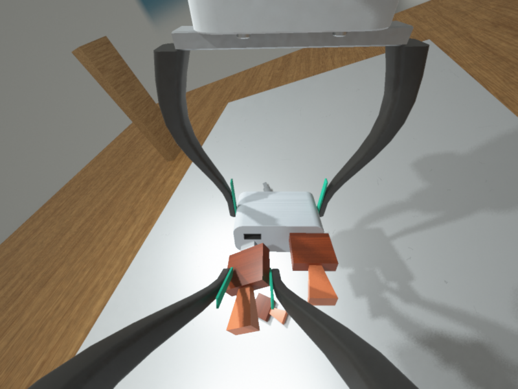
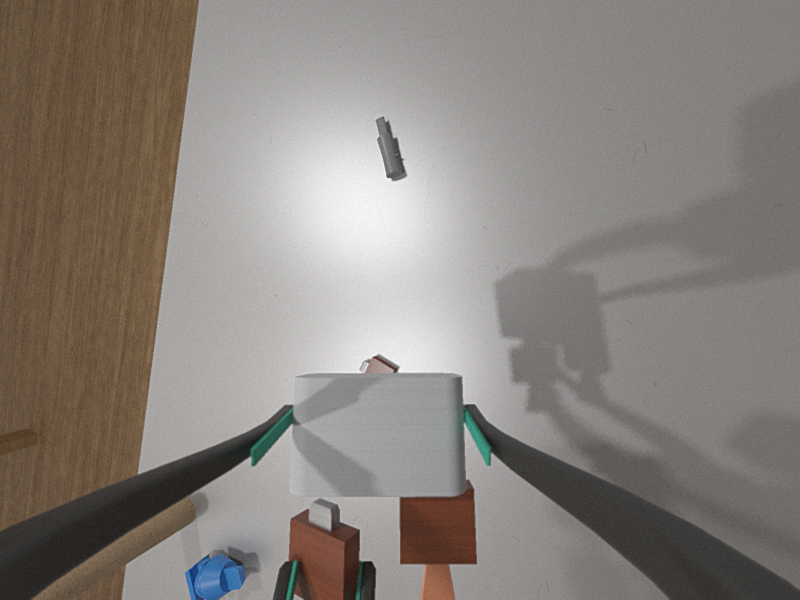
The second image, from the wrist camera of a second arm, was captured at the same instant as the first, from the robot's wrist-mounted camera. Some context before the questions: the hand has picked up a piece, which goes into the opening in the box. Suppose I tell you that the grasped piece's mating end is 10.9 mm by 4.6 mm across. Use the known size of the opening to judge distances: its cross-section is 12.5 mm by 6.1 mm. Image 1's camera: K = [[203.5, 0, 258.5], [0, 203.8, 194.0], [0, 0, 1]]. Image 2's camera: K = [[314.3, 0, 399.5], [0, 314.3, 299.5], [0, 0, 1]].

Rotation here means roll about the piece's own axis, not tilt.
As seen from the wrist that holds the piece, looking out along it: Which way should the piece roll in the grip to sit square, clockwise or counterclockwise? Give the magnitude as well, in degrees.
Clockwise, 31°
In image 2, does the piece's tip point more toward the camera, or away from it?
Toward
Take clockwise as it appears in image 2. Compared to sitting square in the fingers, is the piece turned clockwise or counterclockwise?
Clockwise
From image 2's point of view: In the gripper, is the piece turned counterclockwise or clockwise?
Clockwise
